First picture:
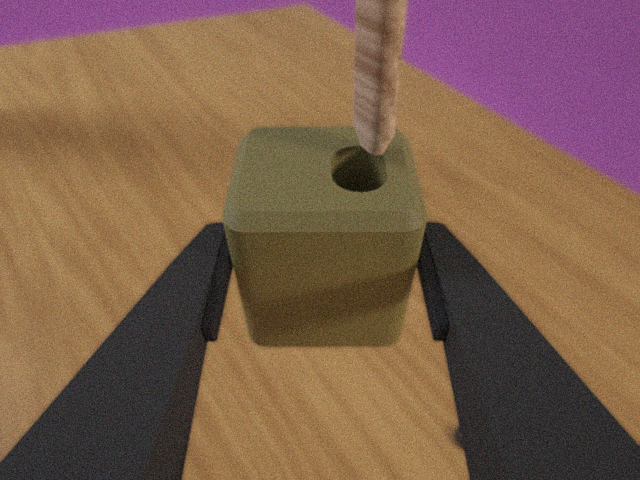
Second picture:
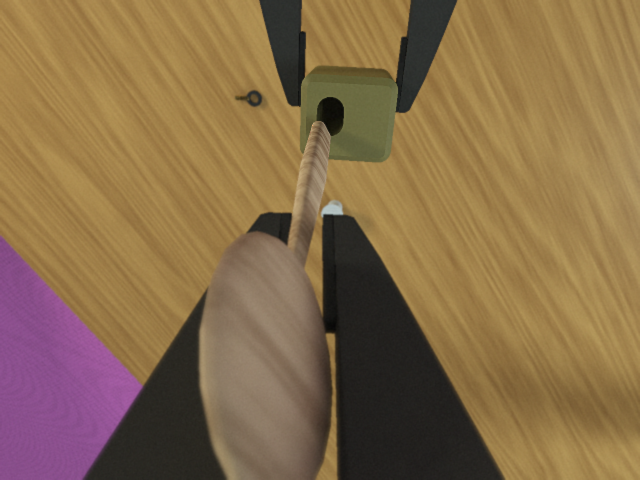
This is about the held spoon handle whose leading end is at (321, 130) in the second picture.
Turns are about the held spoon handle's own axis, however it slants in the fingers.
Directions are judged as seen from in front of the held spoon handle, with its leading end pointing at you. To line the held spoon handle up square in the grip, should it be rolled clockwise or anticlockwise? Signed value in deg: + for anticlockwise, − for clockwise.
+31
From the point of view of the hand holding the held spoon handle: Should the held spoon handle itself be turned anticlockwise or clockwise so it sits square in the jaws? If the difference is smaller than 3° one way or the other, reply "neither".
clockwise
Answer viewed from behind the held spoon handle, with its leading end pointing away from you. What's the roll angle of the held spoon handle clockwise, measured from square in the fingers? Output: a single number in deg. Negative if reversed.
-31
